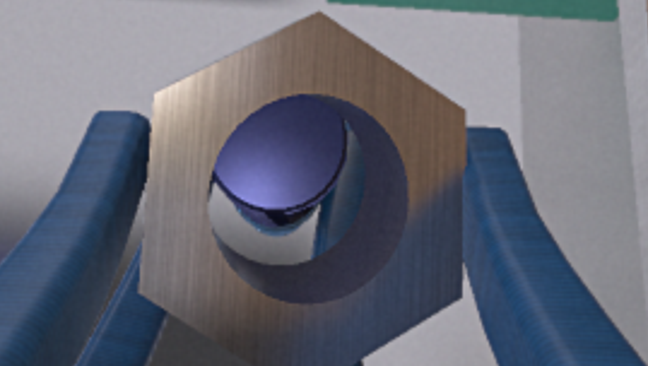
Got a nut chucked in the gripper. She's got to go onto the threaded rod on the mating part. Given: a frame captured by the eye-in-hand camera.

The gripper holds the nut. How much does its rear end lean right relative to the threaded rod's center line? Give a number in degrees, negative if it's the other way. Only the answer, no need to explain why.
8.8

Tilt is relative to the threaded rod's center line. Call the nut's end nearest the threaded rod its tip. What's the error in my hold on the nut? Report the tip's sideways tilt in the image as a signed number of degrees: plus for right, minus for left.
-8.8°

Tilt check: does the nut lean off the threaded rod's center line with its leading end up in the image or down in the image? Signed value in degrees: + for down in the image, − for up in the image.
-10.9

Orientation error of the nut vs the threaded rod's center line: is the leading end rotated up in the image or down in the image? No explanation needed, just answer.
up

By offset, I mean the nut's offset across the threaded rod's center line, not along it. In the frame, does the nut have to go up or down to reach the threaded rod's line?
It has to go up in the frame.

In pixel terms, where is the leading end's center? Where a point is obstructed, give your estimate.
(283, 177)

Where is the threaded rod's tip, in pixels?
(275, 138)

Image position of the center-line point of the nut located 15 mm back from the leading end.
(302, 191)

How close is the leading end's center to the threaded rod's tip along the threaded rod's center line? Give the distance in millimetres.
Hard to tell when looking along the axis: roughly 8 to 22 mm. A look from the side would help.

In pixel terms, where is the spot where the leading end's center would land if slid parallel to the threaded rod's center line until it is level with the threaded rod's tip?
(282, 183)

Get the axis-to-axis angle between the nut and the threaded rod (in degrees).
14.0
